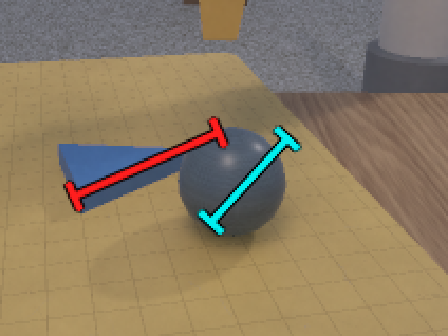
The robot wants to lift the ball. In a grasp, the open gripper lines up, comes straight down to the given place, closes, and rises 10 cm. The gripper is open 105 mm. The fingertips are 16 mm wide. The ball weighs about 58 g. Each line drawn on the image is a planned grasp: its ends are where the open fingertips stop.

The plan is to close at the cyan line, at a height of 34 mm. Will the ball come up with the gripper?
Yes.
